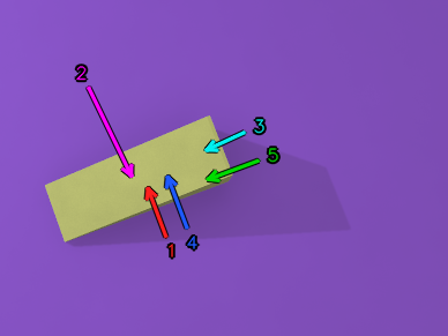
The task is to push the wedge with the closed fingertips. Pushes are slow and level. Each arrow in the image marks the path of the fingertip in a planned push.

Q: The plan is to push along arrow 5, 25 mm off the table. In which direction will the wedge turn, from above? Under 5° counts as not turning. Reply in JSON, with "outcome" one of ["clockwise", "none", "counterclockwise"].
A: {"outcome": "clockwise"}

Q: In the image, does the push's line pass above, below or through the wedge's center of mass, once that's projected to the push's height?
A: Below it

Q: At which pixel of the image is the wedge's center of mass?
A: (159, 173)

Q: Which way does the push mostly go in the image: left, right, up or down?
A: left

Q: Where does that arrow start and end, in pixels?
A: From (258, 160) to (208, 179)
